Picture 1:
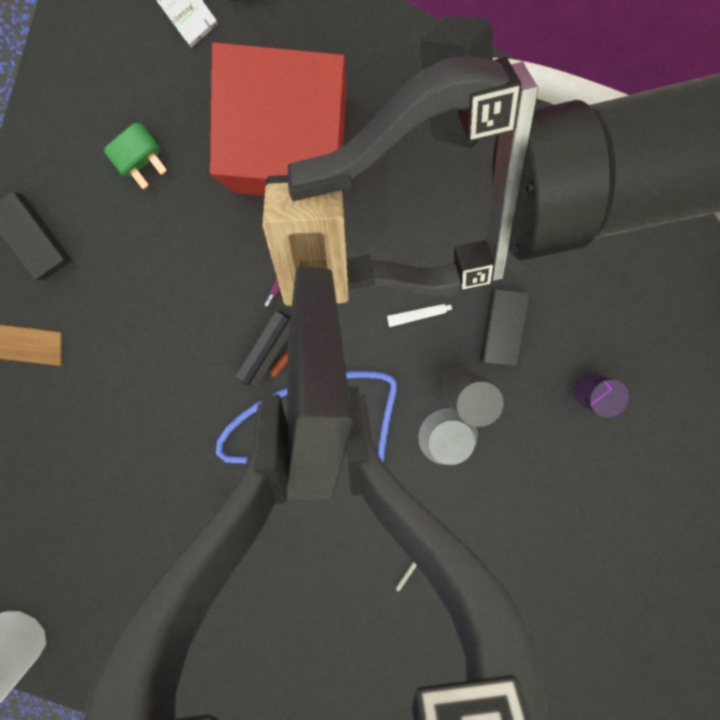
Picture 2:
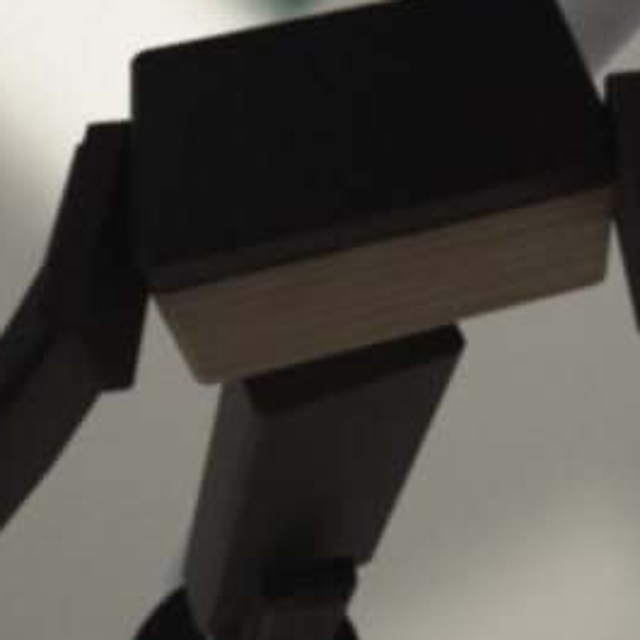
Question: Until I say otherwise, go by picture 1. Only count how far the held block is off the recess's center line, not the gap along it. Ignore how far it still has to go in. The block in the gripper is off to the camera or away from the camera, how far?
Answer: To the camera, 8.1 mm.

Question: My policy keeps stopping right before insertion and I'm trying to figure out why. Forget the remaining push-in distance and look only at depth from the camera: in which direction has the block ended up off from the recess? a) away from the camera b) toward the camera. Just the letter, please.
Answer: b

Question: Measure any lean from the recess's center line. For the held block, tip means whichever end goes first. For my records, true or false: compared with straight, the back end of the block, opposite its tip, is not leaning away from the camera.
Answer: True

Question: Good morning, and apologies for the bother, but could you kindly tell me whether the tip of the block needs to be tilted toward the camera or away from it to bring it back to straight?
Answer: Toward

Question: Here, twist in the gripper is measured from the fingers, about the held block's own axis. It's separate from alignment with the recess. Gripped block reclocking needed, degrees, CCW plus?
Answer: +14°

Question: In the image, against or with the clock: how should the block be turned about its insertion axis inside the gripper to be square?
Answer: against the clock

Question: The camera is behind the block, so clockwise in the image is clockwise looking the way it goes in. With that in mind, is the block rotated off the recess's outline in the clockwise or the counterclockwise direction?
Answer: It's rotated off in the clockwise direction.

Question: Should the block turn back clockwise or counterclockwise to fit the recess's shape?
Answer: counterclockwise

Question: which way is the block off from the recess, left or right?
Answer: left

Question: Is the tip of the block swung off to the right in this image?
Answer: No.

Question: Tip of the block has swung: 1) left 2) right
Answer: 1
